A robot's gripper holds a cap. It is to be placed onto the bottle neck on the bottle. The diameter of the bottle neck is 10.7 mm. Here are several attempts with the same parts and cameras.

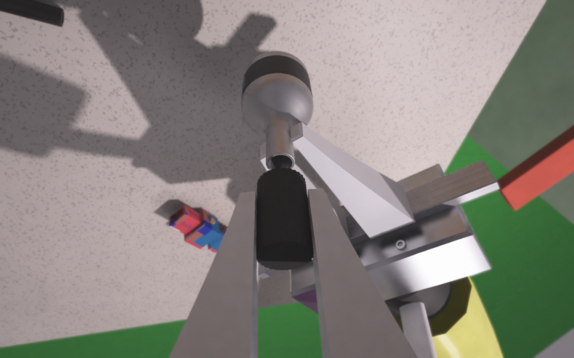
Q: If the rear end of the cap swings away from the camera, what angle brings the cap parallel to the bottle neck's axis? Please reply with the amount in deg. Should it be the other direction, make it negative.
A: 0.0
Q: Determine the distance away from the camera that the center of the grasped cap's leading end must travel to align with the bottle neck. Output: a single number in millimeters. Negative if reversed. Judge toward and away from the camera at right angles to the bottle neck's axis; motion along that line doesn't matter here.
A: 0
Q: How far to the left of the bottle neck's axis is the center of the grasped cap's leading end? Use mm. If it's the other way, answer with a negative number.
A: 0
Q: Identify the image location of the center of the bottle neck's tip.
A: (280, 163)

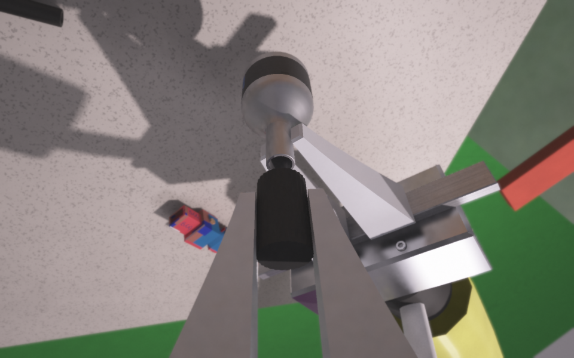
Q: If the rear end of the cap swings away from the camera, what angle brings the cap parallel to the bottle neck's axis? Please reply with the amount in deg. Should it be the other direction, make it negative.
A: 0.0
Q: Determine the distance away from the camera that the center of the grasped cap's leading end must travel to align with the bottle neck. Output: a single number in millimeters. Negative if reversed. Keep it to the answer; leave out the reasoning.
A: 0
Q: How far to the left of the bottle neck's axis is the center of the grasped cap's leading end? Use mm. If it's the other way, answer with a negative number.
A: 0
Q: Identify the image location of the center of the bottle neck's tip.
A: (280, 164)

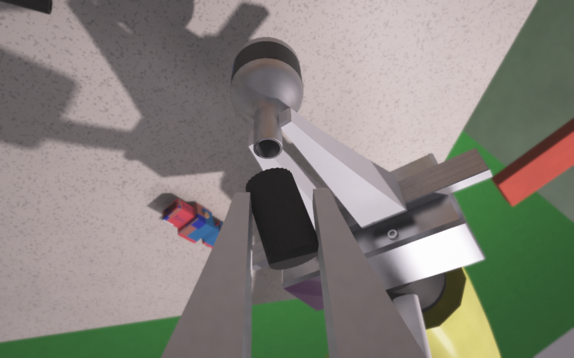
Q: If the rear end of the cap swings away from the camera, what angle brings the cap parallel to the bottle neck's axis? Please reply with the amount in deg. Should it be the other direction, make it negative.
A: -9.0
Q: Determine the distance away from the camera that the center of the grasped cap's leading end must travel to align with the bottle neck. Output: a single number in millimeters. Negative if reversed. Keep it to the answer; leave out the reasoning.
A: -4
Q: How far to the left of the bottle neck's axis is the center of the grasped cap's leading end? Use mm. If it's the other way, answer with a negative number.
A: 0
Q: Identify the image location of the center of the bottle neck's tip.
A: (267, 148)

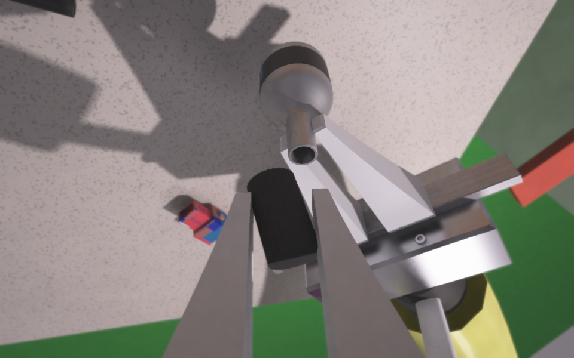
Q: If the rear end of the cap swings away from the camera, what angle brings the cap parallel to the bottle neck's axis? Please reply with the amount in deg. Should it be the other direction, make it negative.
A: -10.4
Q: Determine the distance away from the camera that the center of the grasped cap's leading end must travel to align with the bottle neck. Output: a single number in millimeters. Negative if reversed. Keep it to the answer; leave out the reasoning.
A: -2
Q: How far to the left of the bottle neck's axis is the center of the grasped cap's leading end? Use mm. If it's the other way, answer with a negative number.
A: 12
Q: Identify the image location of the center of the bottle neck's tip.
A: (302, 155)

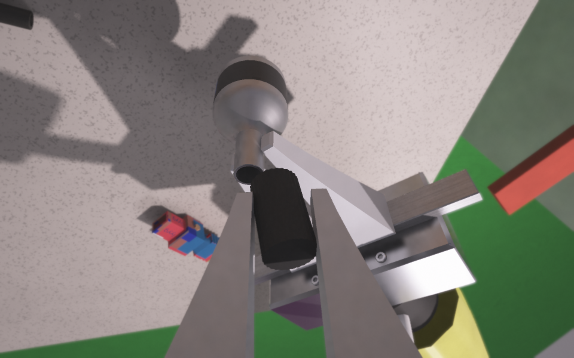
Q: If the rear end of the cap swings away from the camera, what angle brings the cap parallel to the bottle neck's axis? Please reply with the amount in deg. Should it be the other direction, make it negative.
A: 1.3
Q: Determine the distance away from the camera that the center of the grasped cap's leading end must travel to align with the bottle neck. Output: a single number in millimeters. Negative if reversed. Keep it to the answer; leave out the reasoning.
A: -1
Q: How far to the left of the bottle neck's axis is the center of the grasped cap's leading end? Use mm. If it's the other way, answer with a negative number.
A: -9
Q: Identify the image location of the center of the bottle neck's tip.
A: (248, 175)

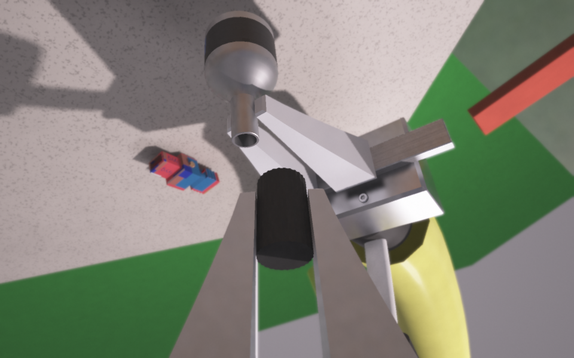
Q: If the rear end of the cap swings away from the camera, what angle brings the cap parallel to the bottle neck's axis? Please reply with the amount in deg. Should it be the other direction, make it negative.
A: 14.5
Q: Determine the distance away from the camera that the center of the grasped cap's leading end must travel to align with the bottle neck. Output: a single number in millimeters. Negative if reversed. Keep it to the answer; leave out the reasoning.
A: 3
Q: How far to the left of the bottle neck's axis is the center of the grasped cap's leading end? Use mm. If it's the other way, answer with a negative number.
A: -12
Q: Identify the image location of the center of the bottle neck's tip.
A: (245, 140)

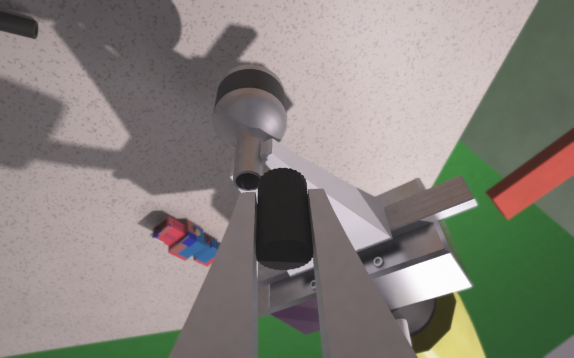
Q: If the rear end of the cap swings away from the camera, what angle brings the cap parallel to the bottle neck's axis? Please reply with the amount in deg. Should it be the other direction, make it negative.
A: 0.5
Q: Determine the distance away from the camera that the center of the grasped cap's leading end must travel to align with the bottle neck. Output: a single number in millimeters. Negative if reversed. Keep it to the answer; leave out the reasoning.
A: 2
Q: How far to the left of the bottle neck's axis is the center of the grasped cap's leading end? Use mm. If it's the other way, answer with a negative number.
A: -12
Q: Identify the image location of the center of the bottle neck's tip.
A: (247, 181)

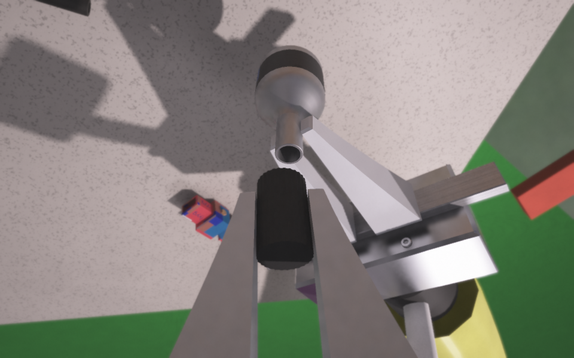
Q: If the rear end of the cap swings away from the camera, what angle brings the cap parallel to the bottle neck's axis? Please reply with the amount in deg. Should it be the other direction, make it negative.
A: 0.2
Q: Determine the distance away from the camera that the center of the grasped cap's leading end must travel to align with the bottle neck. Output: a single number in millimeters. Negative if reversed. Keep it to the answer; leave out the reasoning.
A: 0
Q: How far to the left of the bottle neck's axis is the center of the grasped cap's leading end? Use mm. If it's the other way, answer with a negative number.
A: 2
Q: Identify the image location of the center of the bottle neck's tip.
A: (288, 154)
